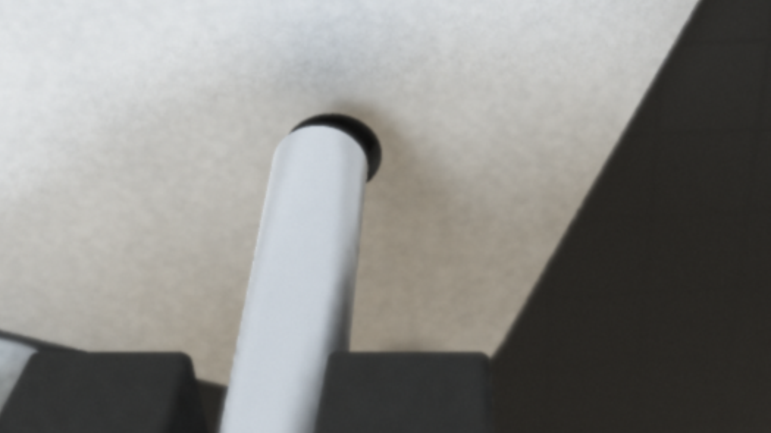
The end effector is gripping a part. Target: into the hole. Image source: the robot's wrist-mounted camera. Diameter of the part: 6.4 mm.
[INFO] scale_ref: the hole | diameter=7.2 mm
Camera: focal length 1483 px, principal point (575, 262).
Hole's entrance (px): (332, 154)
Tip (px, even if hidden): (321, 162)
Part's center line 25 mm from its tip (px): (285, 402)
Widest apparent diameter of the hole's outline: 99 px
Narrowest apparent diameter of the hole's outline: 80 px
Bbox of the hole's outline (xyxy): [283, 113, 382, 194]
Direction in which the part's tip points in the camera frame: [-0.06, -0.59, 0.81]
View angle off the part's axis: 33 degrees
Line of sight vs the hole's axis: 35 degrees

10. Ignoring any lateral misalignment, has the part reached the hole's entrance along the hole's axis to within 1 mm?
No
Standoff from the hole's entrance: 6 mm
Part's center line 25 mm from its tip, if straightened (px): (314, 418)
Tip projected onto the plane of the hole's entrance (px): (322, 114)

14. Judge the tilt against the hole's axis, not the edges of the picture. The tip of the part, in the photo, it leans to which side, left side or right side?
right

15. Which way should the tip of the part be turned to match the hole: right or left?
Left

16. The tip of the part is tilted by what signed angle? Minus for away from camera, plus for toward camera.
-3°

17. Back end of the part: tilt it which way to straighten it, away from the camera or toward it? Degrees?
Away from the camera, 3°

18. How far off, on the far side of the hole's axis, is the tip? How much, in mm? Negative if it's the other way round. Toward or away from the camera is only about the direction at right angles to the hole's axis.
-3

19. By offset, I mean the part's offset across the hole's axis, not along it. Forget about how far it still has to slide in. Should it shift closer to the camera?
No
